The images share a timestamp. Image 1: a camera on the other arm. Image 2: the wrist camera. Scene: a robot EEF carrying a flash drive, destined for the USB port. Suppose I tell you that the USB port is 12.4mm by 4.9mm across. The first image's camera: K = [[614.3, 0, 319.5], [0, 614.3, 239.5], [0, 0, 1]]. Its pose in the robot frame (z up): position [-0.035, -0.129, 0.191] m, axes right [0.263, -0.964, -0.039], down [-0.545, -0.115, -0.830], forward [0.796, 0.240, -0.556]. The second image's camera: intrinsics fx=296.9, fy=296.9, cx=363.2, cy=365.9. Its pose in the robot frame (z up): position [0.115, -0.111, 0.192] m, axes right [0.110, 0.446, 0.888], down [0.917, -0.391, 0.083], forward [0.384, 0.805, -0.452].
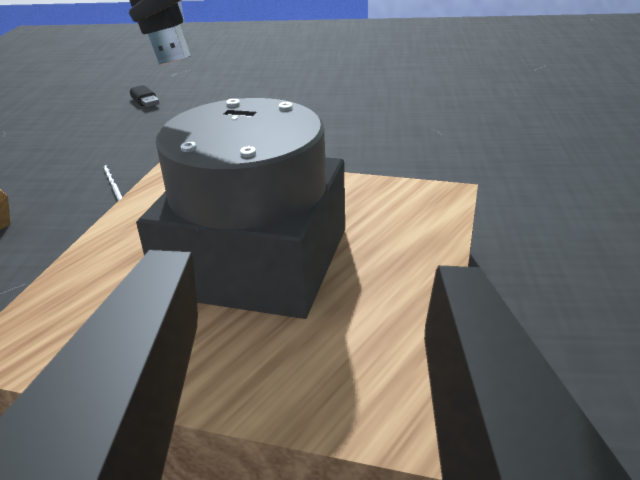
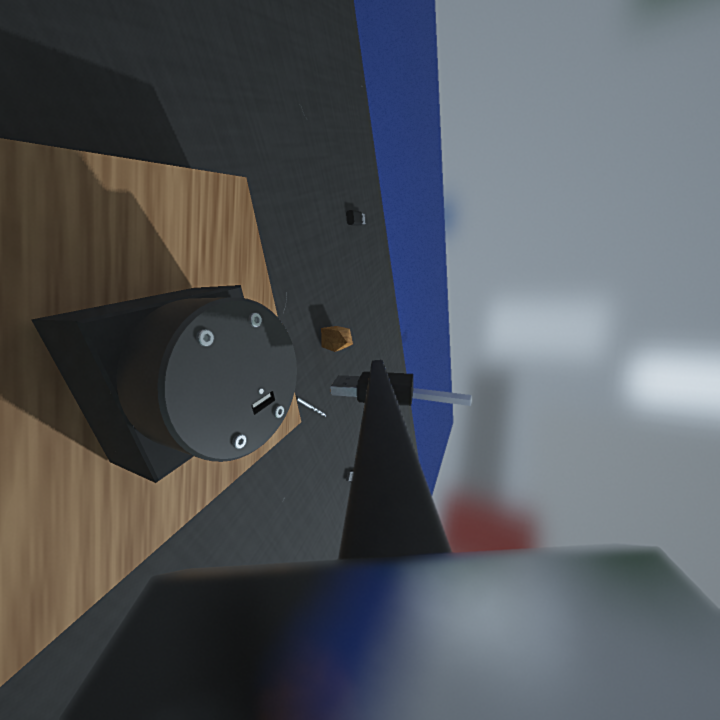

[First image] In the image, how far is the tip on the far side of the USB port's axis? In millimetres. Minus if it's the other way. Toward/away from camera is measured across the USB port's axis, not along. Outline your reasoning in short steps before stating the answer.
The first image: tip at [175, 60], USB port at [239, 113]
The second image: tip at [334, 384], USB port at [263, 402]
Let g be the gap along the axis, d the offset away from the first image's camera, and s the offset to the right in the first image
s ≈ -21.3 mm
In the first image it looks 21.6 mm out along the axis: 0.93 g + 0.37 d + 0.02 s = 21.6
In the second image it looks -13.4 mm across the axis (down is positive): 0.44 d + 0.9 s = -13.4
Solving: g = 18.5 mm, d = 13.1 mm
Answer: 13.1
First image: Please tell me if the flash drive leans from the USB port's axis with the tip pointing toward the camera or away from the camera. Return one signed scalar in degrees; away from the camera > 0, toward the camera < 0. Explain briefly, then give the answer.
If it were straight, the flash drive would be seen about 73° from end-on
It's seen about 84° from end-on
Its rear end leans 84 - 73 = 11° away from the camera, so its tip points toward the camera
Answer: -11
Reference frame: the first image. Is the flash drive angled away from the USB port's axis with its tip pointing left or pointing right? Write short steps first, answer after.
Tip at [175, 60]
10 mm back along its center line: [165, 33]
If it were straight, that would be at [170, 33]
The difference has a component of 5.3 px left
At about 2.75 px/mm, that's 5.3 / 2.75 = 1.9 mm
Its rear end leans asin(1.9 / 10) = 11° that way, so its tip points right
Answer: right
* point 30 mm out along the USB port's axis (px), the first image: [230, 33]
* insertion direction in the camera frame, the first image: [0.04, 0.83, 0.56]
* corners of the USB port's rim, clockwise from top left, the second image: [250, 404], [272, 390], [275, 400], [254, 415]
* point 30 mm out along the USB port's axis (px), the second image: [324, 413]
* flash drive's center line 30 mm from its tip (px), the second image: [401, 388]
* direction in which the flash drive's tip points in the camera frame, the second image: [-0.98, -0.04, 0.21]
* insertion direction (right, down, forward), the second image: [-0.89, -0.08, 0.45]
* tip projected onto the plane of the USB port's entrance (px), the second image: [301, 380]
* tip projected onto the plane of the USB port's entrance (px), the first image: [183, 107]
